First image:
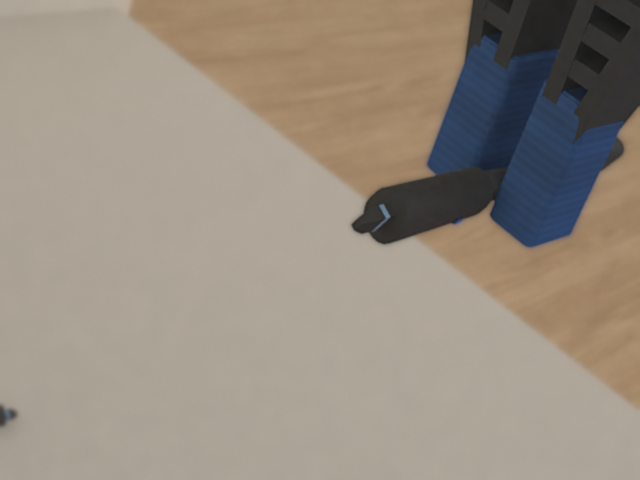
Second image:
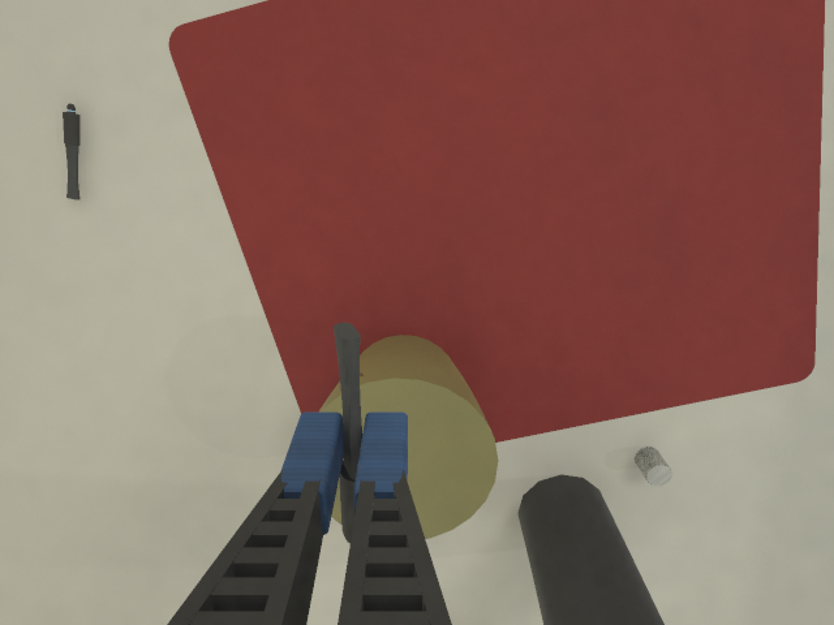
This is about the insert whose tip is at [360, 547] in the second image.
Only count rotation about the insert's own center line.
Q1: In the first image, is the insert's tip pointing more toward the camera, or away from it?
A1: toward
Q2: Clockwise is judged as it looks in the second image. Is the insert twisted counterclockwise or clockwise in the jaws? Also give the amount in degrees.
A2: 25° counterclockwise
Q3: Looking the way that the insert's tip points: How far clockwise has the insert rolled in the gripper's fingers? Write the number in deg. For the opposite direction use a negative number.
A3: -25
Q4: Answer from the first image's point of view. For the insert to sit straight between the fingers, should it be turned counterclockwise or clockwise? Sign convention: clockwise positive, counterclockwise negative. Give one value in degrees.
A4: -25
